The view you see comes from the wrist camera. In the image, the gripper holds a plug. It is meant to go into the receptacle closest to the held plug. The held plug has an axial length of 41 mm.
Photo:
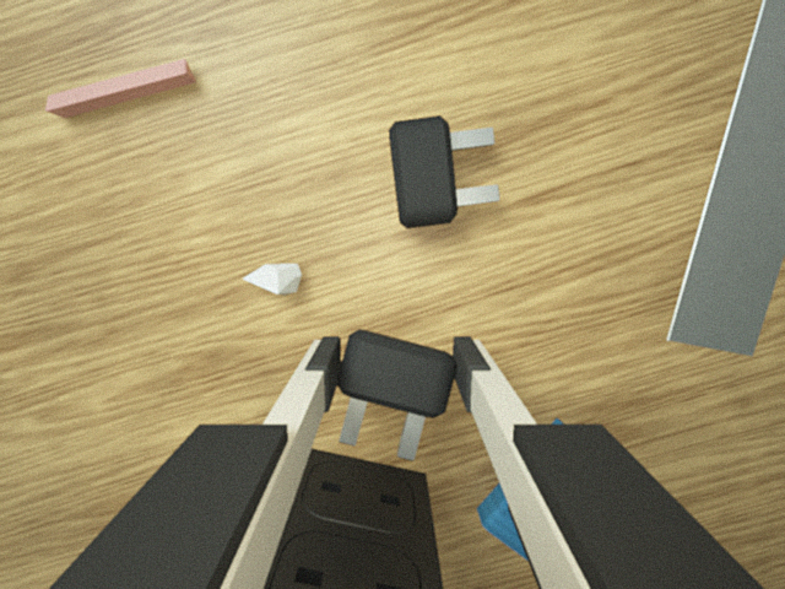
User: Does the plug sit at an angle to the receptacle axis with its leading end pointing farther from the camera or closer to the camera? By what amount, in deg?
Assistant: Closer, 9°
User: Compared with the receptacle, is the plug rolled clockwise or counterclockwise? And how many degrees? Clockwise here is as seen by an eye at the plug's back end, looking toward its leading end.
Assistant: 0°
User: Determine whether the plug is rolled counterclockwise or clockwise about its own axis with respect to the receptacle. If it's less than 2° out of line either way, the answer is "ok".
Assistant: ok
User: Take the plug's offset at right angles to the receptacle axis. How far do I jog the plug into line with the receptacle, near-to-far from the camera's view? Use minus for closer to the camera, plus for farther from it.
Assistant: -3 mm
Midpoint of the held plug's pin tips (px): (376, 450)
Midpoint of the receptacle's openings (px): (360, 493)
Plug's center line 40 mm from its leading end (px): (404, 344)
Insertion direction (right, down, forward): [-0.23, 0.97, 0.12]
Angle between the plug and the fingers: 103°
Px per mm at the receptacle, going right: 2.7
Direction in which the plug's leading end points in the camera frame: [-0.26, 0.97, -0.04]
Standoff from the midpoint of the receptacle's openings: 16 mm
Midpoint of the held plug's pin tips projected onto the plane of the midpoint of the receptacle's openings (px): (366, 490)
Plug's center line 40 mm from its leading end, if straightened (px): (401, 347)
